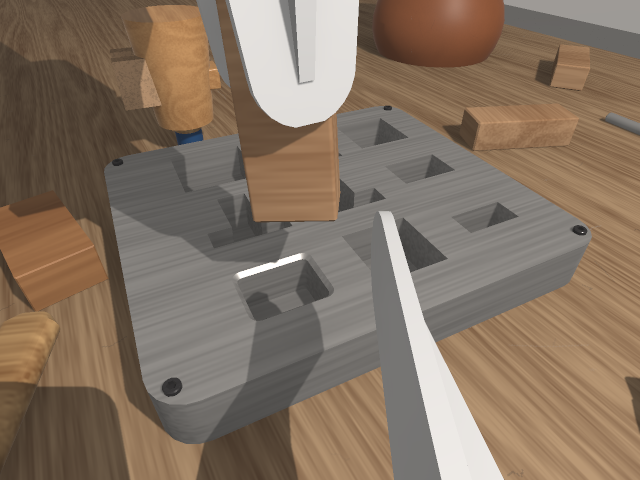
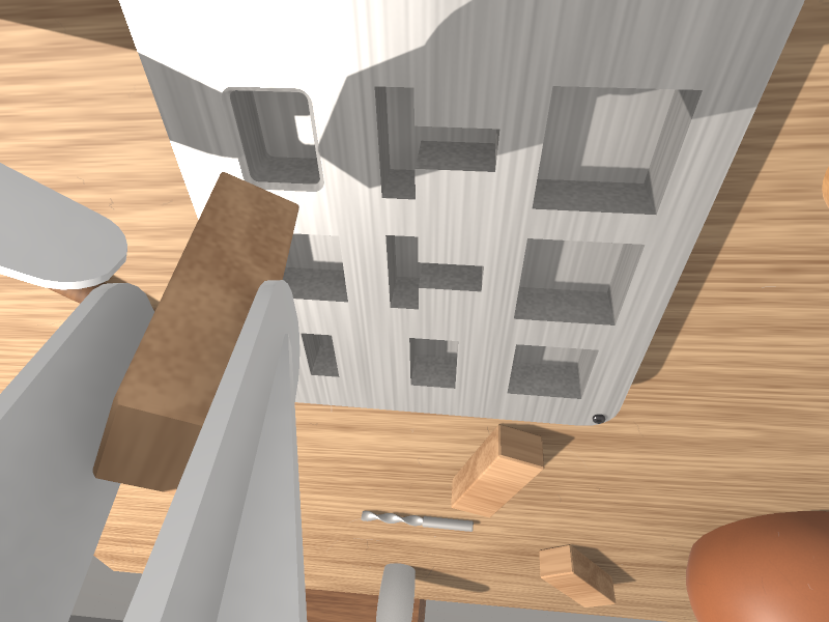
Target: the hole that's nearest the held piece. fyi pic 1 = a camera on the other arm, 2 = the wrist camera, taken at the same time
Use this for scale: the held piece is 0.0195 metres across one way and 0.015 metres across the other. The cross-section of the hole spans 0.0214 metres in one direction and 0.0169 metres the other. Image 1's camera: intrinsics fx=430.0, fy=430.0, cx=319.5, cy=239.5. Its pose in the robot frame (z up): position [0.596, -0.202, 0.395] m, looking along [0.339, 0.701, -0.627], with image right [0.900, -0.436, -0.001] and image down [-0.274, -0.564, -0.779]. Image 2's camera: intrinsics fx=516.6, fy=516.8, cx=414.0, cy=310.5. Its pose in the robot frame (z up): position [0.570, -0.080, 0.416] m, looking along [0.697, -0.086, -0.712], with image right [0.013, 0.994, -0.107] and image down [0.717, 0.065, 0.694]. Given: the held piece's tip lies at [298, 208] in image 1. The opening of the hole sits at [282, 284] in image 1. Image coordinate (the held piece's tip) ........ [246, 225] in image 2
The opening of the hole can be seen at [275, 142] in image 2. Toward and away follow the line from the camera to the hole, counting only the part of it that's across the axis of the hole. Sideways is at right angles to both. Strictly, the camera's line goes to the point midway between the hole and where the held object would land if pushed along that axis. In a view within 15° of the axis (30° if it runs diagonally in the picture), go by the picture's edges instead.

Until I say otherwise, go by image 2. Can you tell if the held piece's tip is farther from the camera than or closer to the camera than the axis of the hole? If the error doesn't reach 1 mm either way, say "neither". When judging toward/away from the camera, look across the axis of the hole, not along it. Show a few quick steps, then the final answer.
Image 2: leading end at [246, 225], hole at [275, 142]
Image 1: leading end at [298, 208], hole at [282, 284]
Let g be the gap along the axis, d the offset away from image 2's camera, and s the offset to the right in image 2
s ≈ 3.6 mm
In image 2 it looks 16.4 mm out along the axis: 0.55 g + 0.84 d - 0.02 s = 16.4
In image 1 it looks 18.0 mm out along the axis: 0.71 g - 0.23 d + 0.66 s = 18.0
Solving: g = 23.4 mm, d = 4.3 mm
=> farther
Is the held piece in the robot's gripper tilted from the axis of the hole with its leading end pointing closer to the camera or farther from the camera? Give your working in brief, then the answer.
If it were straight, the held piece would be seen about 42° from end-on
It's seen about 37° from end-on
Its tail end leans 42 - 37 = 5° closer to the camera, so its leading end points farther from the camera
=> farther
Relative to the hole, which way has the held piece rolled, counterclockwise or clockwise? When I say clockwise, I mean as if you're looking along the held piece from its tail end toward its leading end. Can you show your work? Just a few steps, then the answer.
Across its leading end, its midline runs from [211, 210] to [279, 238]
Matched to the hole, that would run from [211, 226] to [281, 224]
So it's rolled about 31° clockwise
=> clockwise
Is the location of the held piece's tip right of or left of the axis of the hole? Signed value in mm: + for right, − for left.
3.6
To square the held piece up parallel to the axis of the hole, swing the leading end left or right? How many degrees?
right, 6°
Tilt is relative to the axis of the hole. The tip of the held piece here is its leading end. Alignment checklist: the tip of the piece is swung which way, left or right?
left
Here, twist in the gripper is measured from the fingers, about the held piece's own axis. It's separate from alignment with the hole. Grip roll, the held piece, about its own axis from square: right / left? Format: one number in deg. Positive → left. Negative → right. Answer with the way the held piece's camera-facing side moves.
-31
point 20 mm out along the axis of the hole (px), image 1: [277, 225]
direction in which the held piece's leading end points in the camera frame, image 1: [0.07, 0.85, 0.52]
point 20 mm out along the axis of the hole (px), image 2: [244, 190]
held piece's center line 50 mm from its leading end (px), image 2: [167, 451]
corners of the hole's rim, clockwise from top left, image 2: [225, 92], [305, 94], [319, 187], [249, 184]
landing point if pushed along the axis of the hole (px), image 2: [280, 166]
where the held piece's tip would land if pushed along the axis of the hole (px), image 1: [301, 277]
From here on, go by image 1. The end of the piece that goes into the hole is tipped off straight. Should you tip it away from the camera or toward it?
away
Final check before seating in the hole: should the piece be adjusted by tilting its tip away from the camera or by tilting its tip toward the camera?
It should be adjusted by tilting its tip 7° away from the camera.
